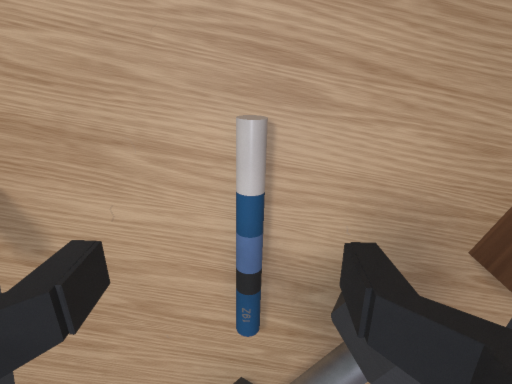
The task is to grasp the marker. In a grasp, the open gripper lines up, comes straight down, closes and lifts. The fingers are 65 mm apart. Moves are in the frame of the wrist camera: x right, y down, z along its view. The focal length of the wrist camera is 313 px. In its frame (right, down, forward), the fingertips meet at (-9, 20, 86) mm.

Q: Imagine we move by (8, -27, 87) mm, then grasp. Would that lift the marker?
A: Yes.

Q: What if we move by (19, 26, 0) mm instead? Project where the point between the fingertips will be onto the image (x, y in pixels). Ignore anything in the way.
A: (293, 357)

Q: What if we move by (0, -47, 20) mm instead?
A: (229, 112)

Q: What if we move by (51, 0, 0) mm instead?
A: (408, 263)

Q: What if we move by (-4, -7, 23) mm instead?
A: (218, 229)
